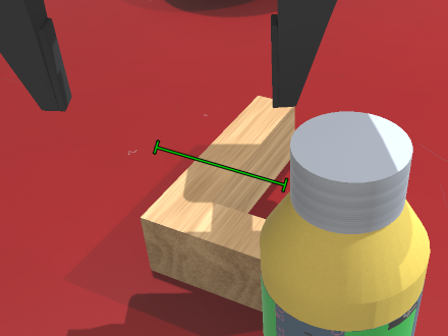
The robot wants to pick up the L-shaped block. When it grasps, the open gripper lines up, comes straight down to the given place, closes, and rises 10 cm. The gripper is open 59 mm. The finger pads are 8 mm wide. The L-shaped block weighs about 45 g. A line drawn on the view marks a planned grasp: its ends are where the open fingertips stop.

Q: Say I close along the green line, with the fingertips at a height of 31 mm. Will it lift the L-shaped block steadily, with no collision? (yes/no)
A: no
